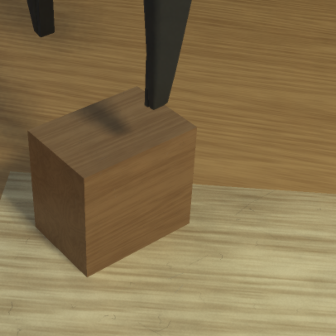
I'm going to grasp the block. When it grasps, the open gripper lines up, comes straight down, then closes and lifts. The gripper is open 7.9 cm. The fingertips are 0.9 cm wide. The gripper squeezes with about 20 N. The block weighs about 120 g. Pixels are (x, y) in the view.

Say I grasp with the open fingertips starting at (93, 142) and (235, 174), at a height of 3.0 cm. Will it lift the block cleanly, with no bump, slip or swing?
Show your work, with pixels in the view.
Way in: clear.
The fingers overlap it by 3.2 cm from their tips.
They meet a corner or a slope.
That's too steep for friction to hold.
Answer: No
